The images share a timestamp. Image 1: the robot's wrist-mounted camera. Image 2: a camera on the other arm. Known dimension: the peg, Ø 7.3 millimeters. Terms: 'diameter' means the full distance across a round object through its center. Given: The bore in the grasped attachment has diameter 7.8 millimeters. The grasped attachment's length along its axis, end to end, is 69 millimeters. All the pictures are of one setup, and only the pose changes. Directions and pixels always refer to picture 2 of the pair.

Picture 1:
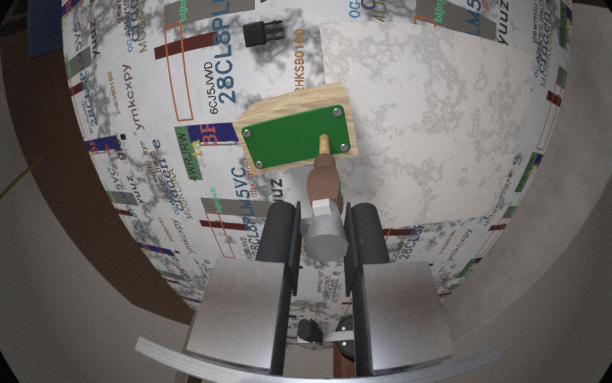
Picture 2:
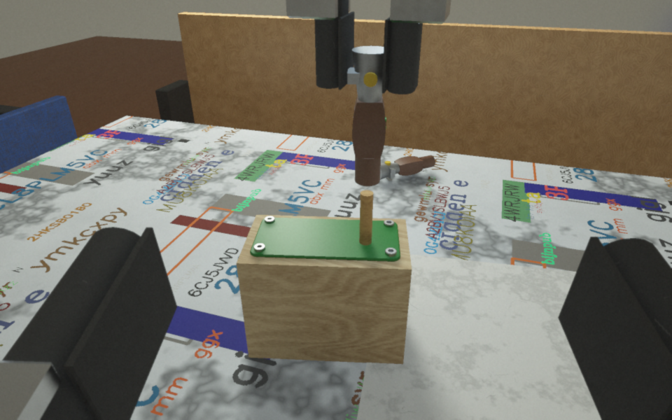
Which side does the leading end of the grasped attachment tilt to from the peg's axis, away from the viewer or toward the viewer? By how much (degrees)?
0°

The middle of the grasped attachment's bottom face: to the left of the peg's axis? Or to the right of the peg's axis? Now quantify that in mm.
0.0 mm

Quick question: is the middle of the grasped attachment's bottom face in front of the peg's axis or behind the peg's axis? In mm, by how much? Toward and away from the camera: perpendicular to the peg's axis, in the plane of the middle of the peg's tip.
0.0 mm

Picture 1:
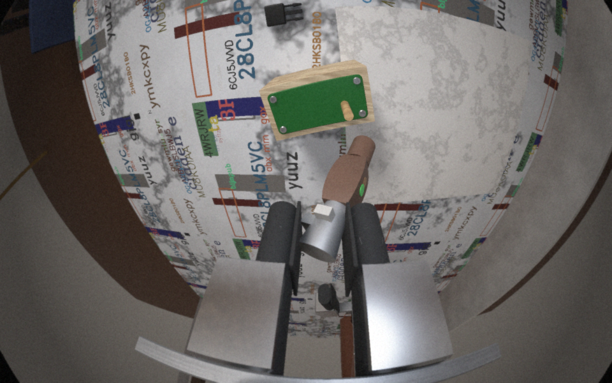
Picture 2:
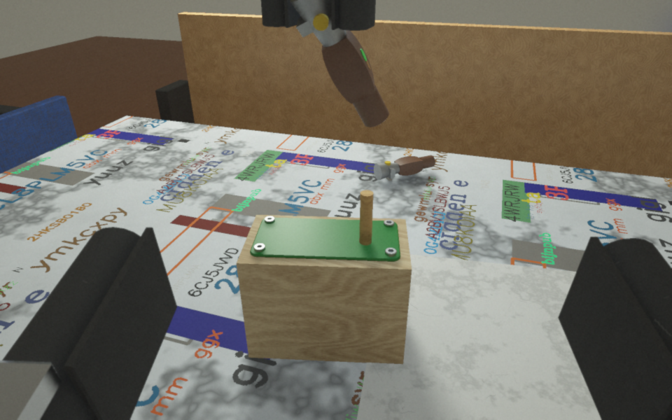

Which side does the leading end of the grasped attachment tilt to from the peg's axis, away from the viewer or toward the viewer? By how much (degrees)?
away, 13°

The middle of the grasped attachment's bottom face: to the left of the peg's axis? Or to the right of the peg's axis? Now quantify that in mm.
right, 3.8 mm

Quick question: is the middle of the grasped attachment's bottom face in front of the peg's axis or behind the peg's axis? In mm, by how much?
in front, 2.6 mm

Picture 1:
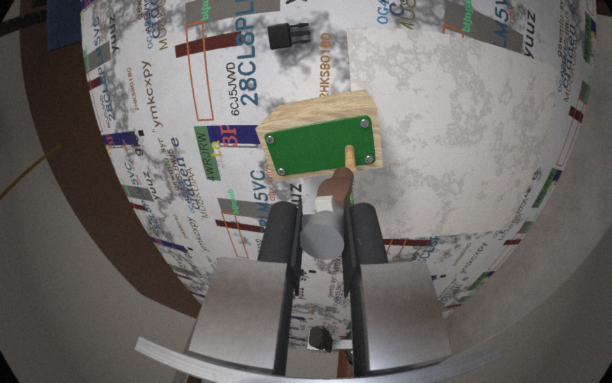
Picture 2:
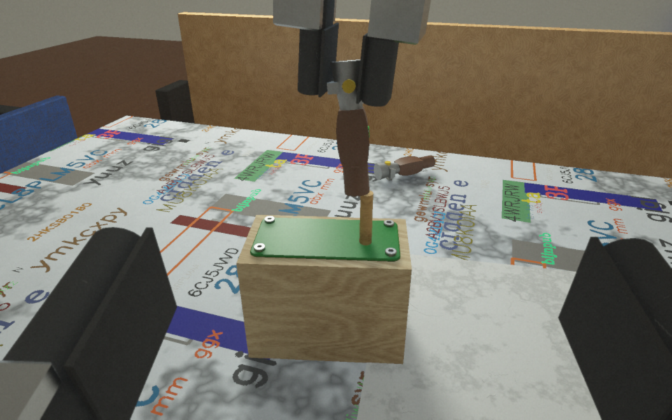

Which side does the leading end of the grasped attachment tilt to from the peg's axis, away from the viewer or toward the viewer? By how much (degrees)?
toward, 12°

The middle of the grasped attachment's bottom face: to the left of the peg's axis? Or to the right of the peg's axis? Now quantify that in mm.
left, 5.3 mm

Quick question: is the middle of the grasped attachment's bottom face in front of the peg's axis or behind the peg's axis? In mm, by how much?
in front, 3.2 mm
